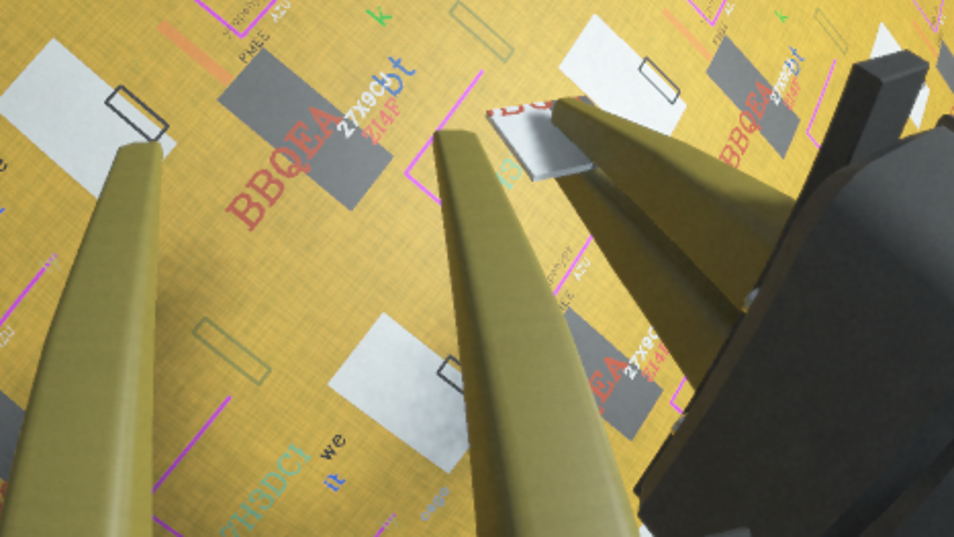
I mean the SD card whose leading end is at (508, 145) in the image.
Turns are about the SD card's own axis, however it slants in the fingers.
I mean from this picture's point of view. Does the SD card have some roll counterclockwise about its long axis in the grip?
No
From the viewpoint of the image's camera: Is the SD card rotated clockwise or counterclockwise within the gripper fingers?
Clockwise
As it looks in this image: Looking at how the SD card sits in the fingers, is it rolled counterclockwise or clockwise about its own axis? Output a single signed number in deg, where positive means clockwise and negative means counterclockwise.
8
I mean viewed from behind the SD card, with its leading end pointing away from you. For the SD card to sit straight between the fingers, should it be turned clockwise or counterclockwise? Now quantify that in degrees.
Clockwise, 8°
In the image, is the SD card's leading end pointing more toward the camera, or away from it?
Toward
